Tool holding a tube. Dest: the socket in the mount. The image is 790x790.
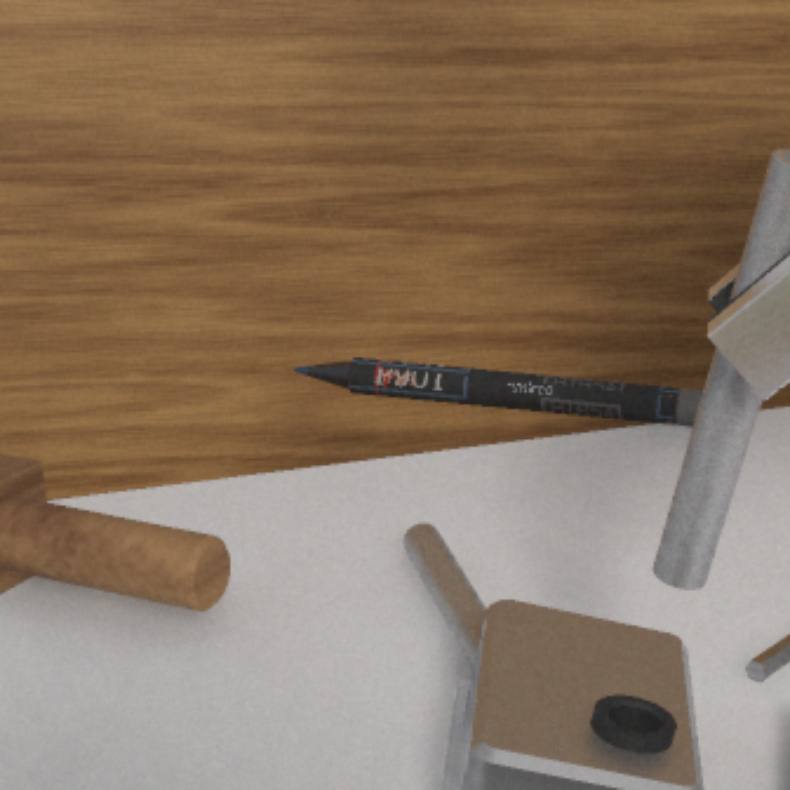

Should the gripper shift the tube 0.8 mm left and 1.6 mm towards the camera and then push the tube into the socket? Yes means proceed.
No. Tilt the tube's tail end 6° away from the camera, pivoting on its leading end. Then make that move, and guide it straight in.
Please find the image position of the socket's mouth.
(635, 716)
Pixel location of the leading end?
(679, 574)
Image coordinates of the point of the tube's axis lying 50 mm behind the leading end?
(753, 325)
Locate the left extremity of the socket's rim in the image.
(609, 708)
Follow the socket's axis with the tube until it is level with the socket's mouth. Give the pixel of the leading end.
(640, 713)
